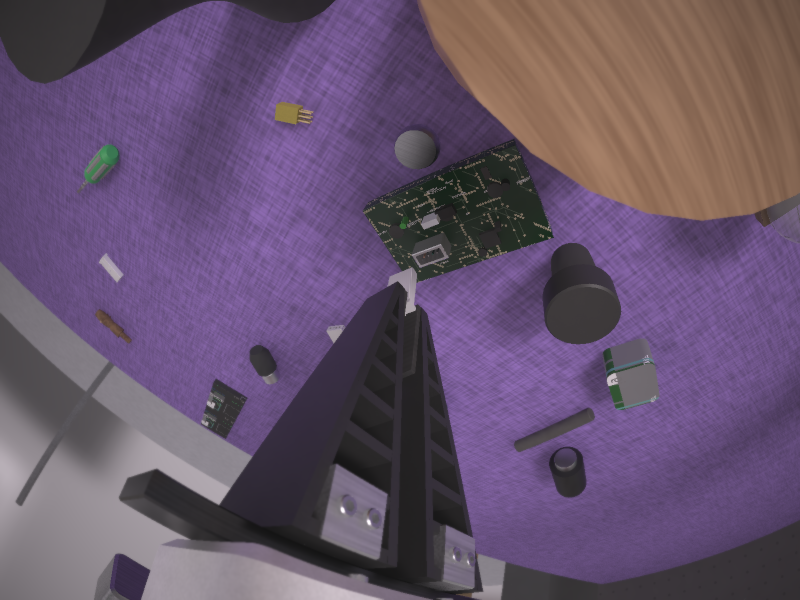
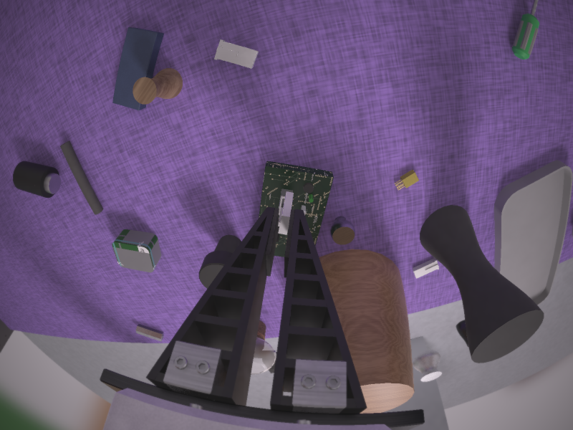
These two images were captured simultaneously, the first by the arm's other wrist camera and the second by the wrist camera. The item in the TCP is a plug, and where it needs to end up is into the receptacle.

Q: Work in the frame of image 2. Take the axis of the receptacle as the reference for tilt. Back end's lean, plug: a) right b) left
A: b
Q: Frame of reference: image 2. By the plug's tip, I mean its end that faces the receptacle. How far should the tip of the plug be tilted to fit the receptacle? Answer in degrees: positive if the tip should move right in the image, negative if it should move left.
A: -3°
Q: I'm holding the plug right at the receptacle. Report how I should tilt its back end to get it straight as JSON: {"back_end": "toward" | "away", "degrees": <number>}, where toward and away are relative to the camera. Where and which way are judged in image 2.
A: {"back_end": "toward", "degrees": 7}
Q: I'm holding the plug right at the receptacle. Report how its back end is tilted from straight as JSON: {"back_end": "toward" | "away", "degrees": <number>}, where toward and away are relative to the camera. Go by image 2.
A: {"back_end": "away", "degrees": 7}
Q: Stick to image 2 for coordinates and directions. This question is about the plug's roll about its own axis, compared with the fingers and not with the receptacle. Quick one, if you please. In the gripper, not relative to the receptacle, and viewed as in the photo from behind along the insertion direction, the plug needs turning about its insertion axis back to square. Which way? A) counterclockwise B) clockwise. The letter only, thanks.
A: A
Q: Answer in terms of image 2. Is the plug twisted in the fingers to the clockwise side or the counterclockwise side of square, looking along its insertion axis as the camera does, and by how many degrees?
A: the clockwise side, 8 degrees
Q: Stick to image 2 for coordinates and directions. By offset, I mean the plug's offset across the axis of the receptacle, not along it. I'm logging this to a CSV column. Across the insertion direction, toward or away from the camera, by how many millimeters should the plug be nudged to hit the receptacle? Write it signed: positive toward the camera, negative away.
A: -12.3
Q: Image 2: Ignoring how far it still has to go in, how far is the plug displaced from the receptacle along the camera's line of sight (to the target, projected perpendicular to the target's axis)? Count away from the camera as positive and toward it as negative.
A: -12.3 mm
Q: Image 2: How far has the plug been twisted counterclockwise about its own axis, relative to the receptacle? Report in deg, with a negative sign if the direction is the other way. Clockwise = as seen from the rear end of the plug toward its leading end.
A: -1
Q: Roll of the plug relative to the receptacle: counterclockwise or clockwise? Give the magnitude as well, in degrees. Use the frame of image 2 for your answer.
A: 1° clockwise
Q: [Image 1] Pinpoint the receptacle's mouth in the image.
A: (429, 256)
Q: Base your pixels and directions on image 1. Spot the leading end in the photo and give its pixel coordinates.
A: (403, 275)
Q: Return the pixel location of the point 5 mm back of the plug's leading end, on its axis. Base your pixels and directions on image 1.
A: (402, 281)
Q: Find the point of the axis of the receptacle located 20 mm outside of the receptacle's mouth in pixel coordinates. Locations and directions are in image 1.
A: (423, 280)
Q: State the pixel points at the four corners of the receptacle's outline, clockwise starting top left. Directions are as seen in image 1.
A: (415, 256), (439, 247), (444, 256), (420, 265)
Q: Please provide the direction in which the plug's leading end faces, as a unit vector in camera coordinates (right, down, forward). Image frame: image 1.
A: [0.09, -0.63, 0.77]
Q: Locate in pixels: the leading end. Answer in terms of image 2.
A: (288, 199)
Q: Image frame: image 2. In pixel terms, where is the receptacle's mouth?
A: (285, 206)
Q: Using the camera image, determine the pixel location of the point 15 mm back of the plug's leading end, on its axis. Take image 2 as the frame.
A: (286, 213)
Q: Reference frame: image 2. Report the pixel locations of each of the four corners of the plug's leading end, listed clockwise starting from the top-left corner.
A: (286, 191), (293, 192), (290, 207), (283, 206)
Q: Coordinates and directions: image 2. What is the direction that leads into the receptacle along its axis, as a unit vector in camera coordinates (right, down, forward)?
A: [0.03, -0.55, 0.84]
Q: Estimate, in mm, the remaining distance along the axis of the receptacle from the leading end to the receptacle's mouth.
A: 10.7 mm
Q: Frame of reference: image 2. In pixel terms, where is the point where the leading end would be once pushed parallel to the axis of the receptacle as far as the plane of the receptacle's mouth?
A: (288, 192)
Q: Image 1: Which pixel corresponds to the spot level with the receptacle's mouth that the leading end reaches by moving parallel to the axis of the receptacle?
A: (407, 263)
